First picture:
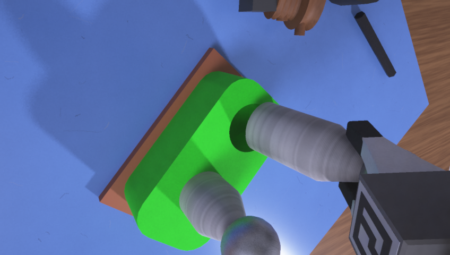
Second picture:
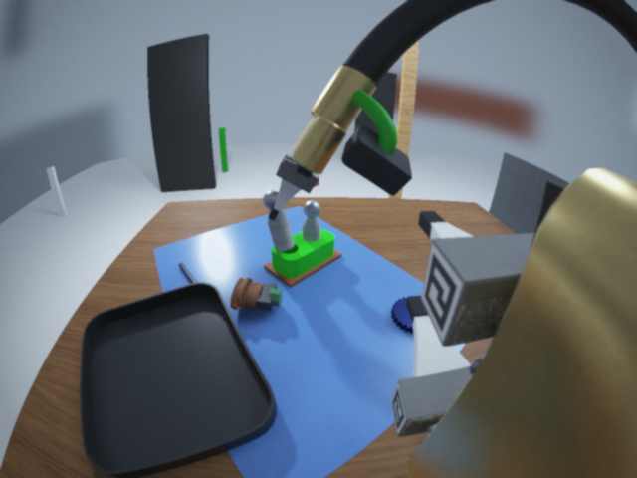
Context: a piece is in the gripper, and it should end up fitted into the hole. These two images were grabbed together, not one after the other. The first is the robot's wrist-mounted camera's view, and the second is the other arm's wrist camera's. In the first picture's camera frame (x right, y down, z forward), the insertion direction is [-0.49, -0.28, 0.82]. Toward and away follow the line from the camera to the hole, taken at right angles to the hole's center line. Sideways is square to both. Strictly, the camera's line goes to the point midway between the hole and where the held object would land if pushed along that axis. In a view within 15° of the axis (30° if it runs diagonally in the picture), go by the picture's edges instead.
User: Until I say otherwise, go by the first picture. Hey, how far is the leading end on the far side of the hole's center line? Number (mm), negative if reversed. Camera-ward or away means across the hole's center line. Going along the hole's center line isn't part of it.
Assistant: 3.1
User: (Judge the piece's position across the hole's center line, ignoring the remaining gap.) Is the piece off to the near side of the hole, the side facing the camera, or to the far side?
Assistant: far
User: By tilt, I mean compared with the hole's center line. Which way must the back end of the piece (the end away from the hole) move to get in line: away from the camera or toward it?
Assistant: Toward it
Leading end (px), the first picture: (262, 126)
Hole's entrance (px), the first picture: (251, 128)
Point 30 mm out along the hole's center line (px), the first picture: (296, 151)
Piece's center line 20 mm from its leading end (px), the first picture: (299, 141)
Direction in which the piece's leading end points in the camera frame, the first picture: [-0.67, -0.30, 0.68]
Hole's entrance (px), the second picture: (288, 248)
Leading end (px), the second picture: (284, 246)
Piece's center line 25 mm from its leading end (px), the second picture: (279, 226)
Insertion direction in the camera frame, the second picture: [-0.03, 0.86, 0.51]
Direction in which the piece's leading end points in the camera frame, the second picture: [0.18, 0.88, 0.43]
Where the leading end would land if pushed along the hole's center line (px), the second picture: (284, 248)
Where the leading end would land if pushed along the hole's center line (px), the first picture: (259, 124)
